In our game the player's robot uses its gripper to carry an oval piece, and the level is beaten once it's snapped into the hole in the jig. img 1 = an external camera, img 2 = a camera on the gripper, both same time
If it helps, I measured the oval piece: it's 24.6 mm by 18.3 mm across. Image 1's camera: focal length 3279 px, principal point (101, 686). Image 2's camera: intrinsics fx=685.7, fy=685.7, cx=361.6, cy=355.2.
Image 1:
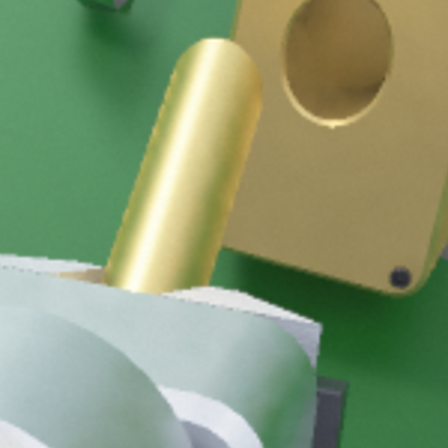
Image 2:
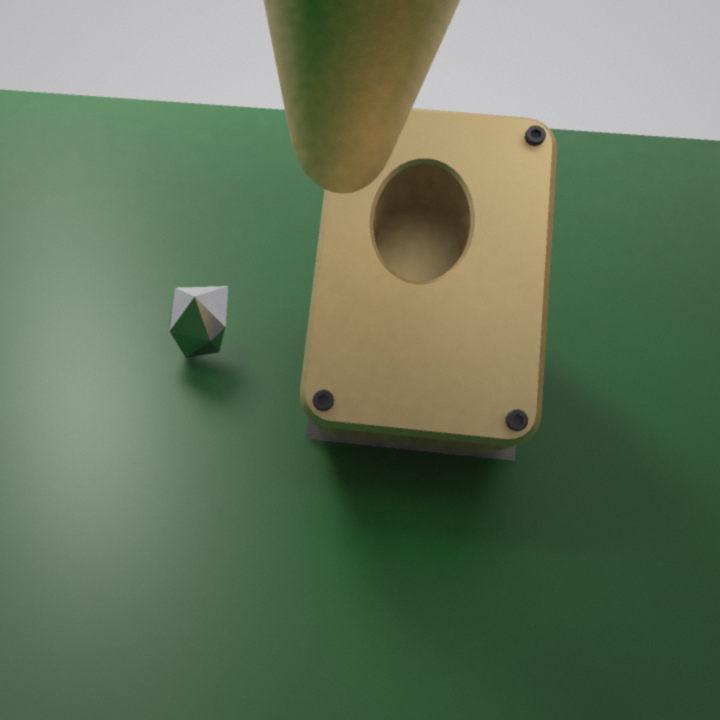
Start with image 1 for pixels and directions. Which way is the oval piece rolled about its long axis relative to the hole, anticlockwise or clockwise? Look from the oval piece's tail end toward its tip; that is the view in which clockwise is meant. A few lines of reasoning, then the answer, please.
Across its tip, its midline runs from (178, 84) to (257, 95)
Matched to the hole, that would run from (178, 81) to (257, 98)
So it's rolled about 5° anticlockwise
Final answer: Anticlockwise
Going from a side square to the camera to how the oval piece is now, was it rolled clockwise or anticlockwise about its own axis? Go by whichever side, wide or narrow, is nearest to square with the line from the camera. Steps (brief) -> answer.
Across its tip, its midline runs from (178, 84) to (257, 95)
Square to the camera, that would run from (179, 77) to (256, 102)
So it's rolled about 12° anticlockwise
Final answer: Anticlockwise
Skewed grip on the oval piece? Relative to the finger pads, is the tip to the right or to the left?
Left
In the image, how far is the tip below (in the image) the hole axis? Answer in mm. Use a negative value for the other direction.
-3.6
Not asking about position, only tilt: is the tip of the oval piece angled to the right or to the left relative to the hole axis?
Left
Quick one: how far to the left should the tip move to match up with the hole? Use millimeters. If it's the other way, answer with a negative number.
-15.4
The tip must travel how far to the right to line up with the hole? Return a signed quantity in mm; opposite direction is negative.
15.4
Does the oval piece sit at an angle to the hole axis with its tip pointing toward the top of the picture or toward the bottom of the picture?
Up
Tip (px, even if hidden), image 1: (217, 89)
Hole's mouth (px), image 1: (336, 56)
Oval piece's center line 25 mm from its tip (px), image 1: (194, 161)
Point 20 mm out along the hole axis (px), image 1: (315, 85)
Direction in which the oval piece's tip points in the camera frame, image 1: [0.20, -0.67, 0.72]
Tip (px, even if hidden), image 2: (343, 120)
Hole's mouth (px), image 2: (422, 220)
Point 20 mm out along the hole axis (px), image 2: (428, 181)
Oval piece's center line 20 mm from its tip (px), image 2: (347, 81)
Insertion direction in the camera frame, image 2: [0.02, 0.18, 0.98]
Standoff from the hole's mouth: 39.0 mm
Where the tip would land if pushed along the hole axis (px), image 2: (351, 211)
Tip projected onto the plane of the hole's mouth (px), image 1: (262, 33)
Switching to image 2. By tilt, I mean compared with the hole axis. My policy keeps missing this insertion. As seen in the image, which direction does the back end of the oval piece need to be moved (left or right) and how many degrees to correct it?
Left, 5 degrees
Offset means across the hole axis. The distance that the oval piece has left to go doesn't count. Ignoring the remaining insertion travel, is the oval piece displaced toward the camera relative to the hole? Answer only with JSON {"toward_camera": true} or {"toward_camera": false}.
{"toward_camera": false}
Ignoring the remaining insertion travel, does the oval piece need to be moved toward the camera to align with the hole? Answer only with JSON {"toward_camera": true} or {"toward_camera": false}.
{"toward_camera": true}
